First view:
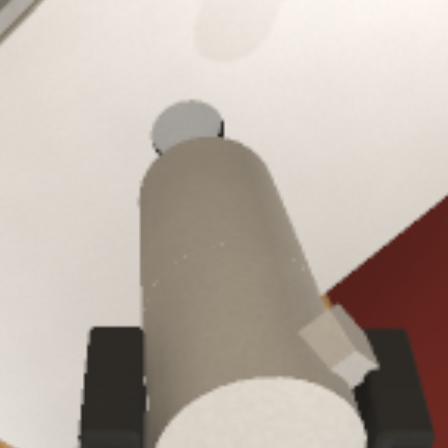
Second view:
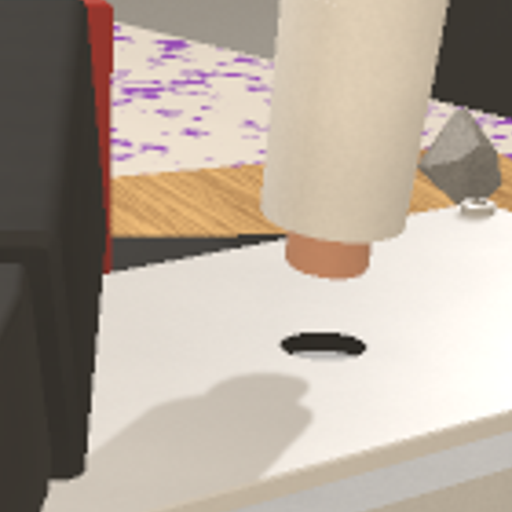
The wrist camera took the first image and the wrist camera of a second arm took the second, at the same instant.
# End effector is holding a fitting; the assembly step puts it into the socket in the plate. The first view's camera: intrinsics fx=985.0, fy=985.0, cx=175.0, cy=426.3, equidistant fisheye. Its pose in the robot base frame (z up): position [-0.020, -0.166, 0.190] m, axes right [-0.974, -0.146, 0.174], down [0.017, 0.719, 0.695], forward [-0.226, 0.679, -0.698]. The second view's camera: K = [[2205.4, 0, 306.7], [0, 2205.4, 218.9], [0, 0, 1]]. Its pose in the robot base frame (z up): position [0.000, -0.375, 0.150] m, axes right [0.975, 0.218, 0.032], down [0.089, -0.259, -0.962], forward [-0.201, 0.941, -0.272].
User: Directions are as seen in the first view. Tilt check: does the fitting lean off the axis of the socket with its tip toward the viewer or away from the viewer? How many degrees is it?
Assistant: away, 5°
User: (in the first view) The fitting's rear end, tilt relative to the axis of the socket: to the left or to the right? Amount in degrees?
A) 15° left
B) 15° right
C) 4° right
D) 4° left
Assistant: D
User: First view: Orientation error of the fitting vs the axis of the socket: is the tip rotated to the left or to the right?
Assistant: right
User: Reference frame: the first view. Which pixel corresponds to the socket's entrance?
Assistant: [188, 133]
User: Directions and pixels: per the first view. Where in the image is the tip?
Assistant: [202, 176]
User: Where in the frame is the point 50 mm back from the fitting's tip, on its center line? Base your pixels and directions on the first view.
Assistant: [245, 384]
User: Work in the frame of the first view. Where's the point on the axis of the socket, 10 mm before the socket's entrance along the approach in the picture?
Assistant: [200, 163]
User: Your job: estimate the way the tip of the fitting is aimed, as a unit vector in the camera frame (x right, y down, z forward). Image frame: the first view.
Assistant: [-0.07, -0.66, 0.75]
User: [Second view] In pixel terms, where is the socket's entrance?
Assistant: [323, 345]
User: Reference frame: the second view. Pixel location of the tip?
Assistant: [326, 263]
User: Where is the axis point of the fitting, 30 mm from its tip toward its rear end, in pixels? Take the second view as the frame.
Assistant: [356, 50]
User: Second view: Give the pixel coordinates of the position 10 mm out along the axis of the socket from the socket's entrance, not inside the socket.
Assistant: [326, 275]
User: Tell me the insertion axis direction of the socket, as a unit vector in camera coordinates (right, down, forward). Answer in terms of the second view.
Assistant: [-0.03, 0.96, 0.27]
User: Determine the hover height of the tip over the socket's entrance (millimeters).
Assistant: 11 mm
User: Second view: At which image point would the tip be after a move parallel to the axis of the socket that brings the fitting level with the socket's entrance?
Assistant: [323, 342]
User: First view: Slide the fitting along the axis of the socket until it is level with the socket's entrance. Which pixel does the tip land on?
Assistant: [188, 142]
